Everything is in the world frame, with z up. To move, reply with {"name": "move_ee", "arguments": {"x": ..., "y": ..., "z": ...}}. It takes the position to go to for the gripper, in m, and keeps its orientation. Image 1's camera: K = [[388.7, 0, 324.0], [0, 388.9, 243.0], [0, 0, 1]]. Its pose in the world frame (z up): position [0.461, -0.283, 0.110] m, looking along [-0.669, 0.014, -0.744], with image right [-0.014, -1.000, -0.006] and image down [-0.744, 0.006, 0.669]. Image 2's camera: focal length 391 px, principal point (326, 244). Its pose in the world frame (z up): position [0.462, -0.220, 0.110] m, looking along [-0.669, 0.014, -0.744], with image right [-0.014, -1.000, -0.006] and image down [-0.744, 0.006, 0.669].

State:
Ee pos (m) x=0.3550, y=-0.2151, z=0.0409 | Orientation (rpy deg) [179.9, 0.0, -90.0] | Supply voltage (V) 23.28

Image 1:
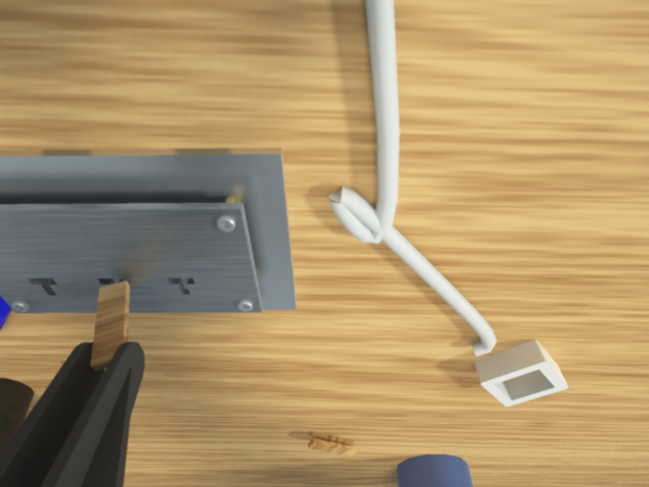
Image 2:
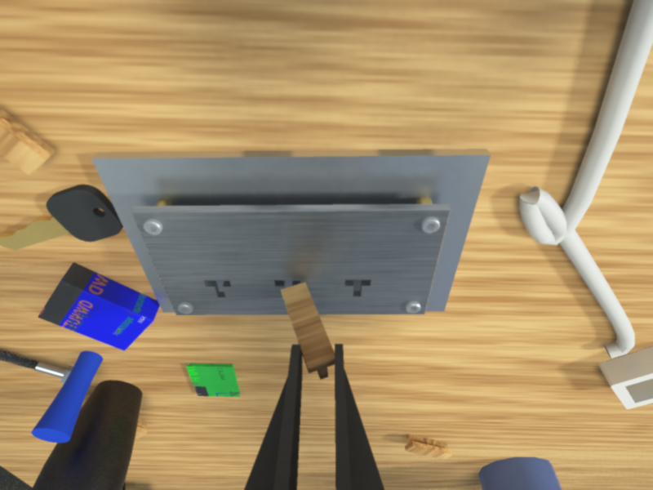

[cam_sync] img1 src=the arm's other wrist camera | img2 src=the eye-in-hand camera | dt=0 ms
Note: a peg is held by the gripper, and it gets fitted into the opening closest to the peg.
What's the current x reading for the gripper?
0.3550 m

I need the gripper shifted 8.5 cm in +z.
{"name": "move_ee", "arguments": {"x": 0.3550, "y": -0.2151, "z": 0.1259}}

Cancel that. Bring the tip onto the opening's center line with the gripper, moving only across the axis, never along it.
{"name": "move_ee", "arguments": {"x": 0.3548, "y": -0.2127, "z": 0.0409}}
